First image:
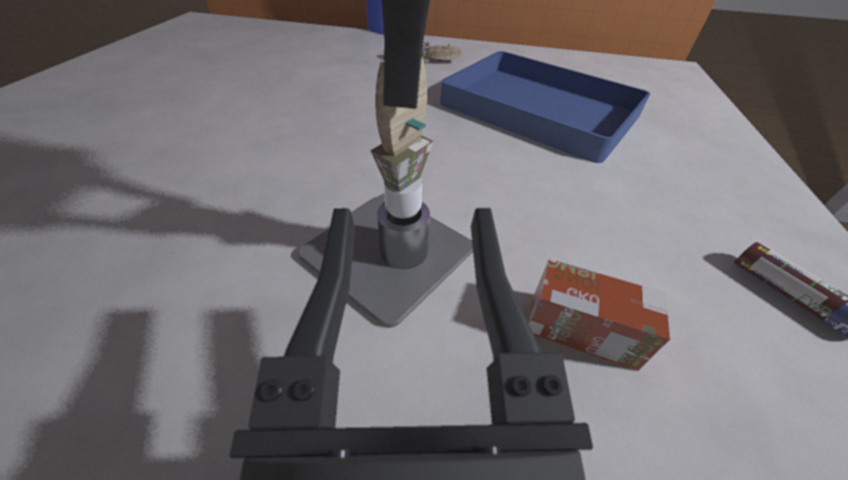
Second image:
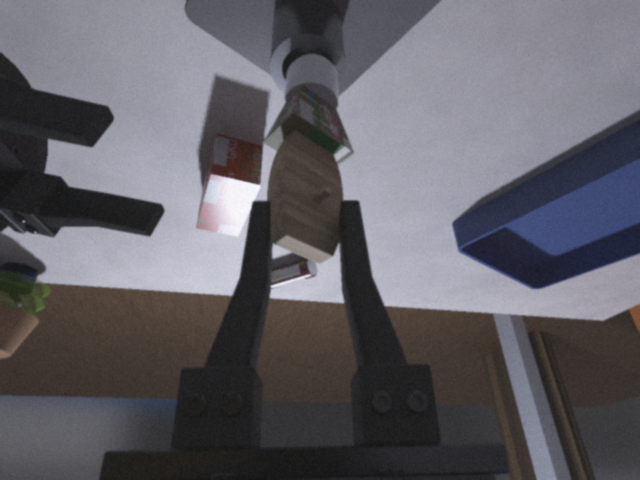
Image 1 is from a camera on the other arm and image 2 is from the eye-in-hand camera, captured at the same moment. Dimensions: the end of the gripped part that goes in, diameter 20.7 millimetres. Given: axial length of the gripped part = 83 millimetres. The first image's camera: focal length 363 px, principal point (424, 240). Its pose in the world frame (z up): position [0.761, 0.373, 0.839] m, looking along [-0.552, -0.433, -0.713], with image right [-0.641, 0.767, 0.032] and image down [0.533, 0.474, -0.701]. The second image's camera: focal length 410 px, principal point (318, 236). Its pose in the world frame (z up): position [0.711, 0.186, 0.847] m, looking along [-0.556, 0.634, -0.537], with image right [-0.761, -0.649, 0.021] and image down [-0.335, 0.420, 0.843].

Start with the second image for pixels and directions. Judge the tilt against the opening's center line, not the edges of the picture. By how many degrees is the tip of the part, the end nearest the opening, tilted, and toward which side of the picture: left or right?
2.5° to the right
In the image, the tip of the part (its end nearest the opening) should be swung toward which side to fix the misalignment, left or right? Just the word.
left
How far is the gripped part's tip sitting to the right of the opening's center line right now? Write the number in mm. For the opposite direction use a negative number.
1.8
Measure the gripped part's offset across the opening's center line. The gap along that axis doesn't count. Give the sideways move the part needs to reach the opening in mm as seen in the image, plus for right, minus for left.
-1.8 mm
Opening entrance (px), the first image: (403, 213)
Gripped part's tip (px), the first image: (403, 207)
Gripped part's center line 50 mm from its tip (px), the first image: (402, 129)
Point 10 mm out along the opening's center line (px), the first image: (403, 199)
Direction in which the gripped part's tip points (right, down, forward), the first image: [-0.03, 0.67, 0.74]
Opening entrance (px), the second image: (308, 70)
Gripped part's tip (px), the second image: (312, 73)
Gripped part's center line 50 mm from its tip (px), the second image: (308, 167)
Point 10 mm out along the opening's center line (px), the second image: (308, 85)
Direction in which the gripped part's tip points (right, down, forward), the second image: [0.02, -0.84, 0.54]
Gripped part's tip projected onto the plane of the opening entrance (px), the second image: (312, 69)
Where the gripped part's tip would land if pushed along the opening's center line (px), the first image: (403, 211)
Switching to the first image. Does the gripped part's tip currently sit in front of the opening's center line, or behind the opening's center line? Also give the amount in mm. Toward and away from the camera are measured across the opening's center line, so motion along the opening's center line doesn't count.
Behind, 1.8 mm
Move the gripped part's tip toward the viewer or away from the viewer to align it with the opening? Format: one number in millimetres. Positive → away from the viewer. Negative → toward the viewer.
-1.8
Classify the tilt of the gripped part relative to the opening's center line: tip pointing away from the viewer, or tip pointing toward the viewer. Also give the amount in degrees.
Away, 2.5°
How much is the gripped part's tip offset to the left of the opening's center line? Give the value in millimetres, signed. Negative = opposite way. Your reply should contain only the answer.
0.2
